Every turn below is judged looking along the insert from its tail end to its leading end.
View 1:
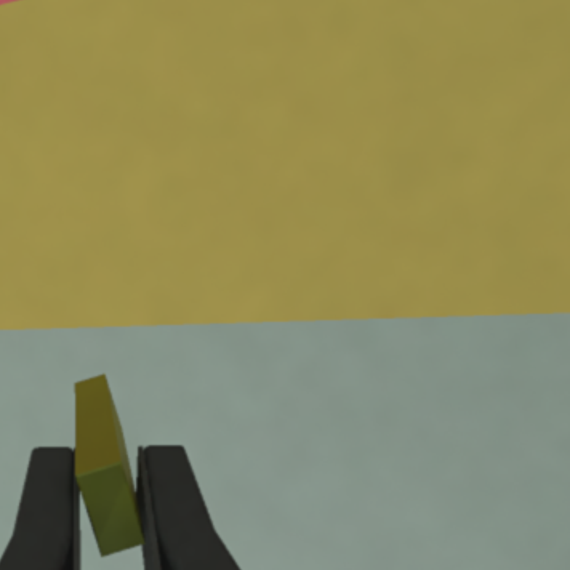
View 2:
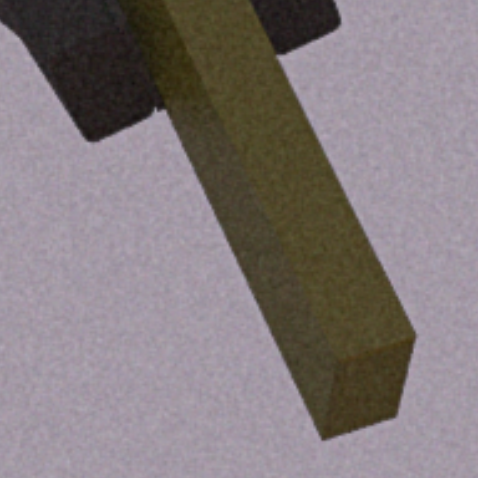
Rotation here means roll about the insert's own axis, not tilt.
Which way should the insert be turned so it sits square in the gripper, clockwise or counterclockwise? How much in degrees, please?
Clockwise, 17°

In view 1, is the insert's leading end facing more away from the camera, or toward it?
Away

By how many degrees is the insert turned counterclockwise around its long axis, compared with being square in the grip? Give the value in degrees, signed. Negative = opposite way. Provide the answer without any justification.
+17
